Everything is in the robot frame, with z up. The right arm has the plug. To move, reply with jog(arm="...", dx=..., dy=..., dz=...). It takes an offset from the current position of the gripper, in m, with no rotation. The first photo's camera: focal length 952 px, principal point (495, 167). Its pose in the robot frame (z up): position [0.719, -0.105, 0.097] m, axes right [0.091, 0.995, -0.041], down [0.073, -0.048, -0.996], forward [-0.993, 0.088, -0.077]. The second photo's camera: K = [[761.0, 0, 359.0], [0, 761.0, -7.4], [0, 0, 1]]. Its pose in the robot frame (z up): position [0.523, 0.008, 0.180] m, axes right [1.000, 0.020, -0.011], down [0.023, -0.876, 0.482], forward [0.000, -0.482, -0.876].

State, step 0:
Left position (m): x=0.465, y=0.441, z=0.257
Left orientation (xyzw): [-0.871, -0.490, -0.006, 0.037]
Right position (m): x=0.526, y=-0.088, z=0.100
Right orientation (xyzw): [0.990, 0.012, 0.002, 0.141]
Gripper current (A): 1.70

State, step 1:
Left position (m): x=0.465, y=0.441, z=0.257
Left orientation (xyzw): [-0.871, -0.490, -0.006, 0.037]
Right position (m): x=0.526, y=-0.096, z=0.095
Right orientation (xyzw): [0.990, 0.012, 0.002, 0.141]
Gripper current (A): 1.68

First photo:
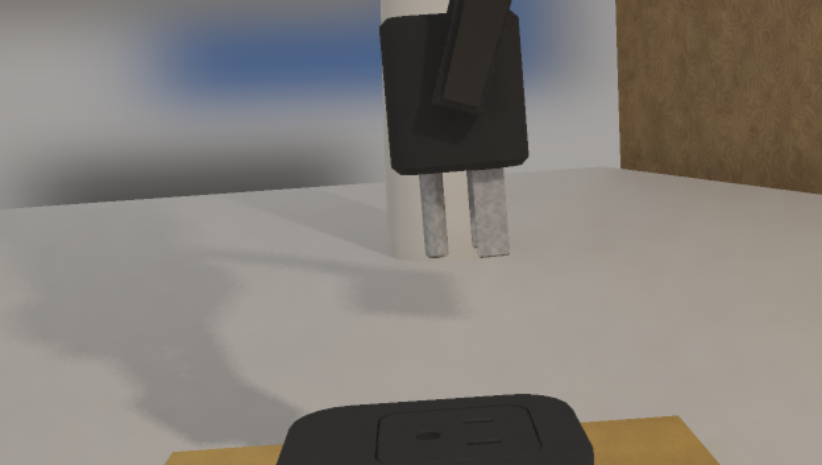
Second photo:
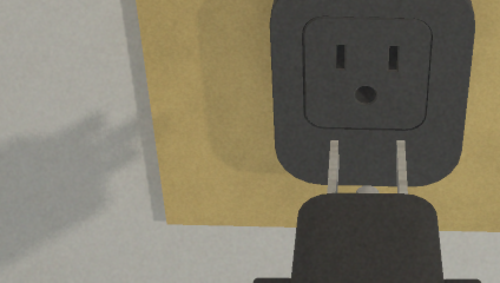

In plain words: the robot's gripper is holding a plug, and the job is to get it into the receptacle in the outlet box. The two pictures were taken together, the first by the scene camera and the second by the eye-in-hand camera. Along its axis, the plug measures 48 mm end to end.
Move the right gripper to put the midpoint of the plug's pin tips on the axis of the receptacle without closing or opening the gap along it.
jog(arm="right", dx=0.000, dy=-0.004, dz=0.000)

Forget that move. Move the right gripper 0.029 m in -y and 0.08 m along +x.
jog(arm="right", dx=0.080, dy=-0.029, dz=0.000)

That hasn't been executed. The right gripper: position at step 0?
x=0.526, y=-0.088, z=0.100
